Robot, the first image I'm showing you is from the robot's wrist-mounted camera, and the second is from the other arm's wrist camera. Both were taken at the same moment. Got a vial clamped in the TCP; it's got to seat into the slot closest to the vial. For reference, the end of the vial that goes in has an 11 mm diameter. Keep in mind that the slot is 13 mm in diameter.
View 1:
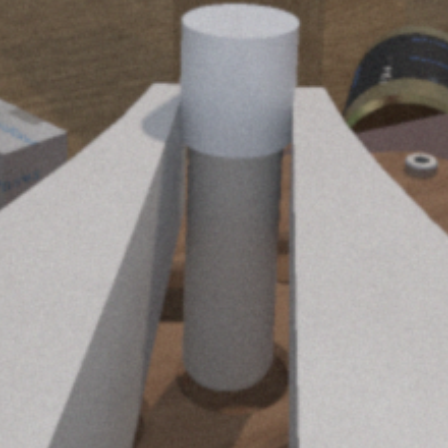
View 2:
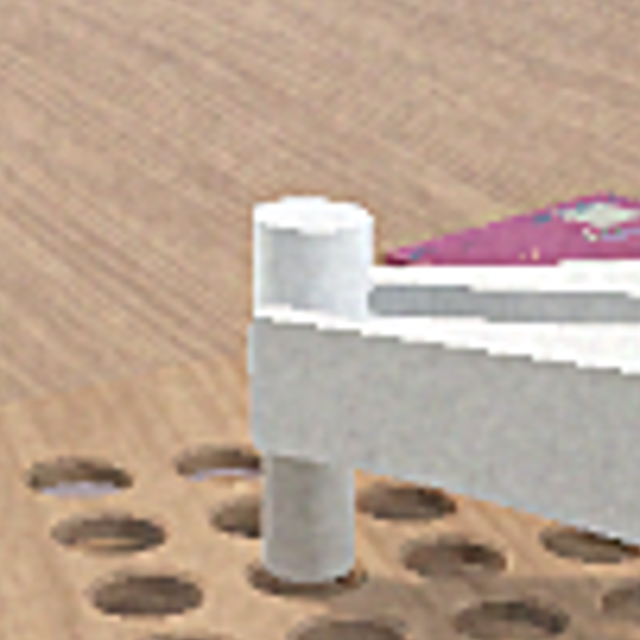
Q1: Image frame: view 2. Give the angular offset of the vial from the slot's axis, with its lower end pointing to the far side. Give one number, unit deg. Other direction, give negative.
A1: -1.1

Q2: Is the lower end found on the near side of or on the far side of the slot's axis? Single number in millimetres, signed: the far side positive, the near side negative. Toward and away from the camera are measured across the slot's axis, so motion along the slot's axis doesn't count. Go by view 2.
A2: -1

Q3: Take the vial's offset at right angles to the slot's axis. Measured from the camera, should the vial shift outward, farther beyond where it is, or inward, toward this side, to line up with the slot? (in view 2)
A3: Outward

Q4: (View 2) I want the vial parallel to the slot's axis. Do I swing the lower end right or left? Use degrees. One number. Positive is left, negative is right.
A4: -0.3

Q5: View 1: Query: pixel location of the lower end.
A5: (227, 362)

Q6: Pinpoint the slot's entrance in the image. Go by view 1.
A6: (236, 370)

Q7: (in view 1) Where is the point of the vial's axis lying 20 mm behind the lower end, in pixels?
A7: (233, 210)

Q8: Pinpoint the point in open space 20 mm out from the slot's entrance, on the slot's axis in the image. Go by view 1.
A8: (238, 219)

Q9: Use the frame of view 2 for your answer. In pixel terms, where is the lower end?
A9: (308, 566)

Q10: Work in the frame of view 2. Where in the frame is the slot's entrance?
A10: (305, 573)

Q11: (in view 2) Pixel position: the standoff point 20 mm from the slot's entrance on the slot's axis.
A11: (306, 418)

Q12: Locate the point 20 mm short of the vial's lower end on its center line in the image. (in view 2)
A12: (309, 408)

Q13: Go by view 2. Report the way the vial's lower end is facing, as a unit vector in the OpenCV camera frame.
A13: [-0.08, 0.93, 0.36]

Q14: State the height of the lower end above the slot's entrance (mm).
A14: 1

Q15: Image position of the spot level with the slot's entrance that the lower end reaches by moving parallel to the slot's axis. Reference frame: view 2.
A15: (308, 577)

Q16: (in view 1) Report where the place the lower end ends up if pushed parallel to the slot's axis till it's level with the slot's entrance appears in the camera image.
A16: (227, 373)

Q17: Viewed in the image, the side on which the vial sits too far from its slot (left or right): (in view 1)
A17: Left

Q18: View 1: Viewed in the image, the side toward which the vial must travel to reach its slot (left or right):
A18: Right

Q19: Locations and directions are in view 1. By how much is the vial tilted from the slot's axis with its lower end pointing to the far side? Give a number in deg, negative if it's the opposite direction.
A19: 0.0
